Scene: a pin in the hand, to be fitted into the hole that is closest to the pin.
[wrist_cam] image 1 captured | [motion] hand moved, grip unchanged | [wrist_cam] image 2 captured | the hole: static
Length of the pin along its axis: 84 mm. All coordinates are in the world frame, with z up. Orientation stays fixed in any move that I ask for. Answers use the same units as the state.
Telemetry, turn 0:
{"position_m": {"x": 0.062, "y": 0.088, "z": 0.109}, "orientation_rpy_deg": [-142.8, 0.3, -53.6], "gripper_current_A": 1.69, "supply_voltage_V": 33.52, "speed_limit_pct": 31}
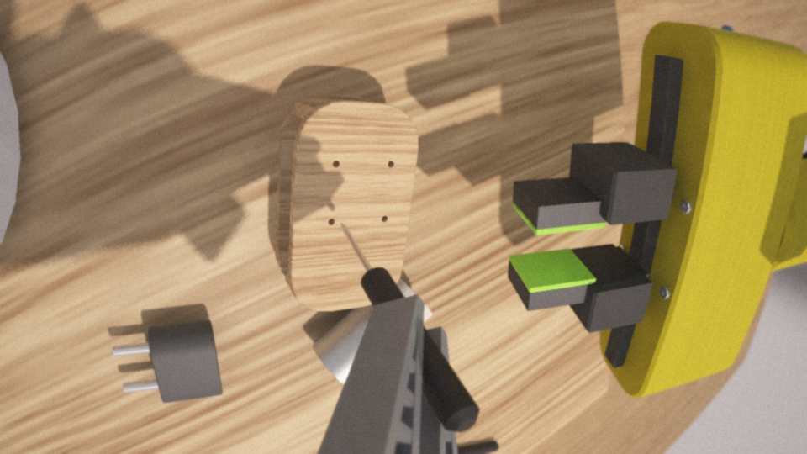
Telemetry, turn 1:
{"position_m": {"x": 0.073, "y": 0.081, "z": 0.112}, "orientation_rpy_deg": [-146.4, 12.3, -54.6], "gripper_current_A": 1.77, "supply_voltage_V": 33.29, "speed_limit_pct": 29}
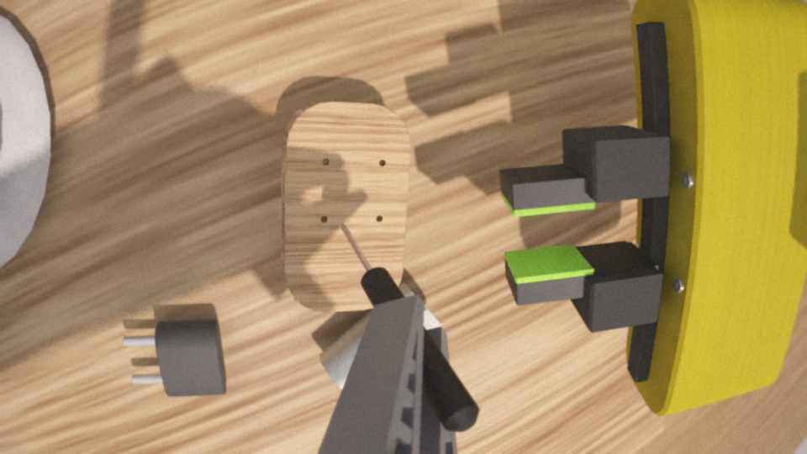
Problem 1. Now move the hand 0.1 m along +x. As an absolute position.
{"x": 0.173, "y": 0.081, "z": 0.112}
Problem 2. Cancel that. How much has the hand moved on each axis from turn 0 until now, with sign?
{"x": 0.011, "y": -0.007, "z": 0.003}
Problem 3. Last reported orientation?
[-146.4, 12.3, -54.6]
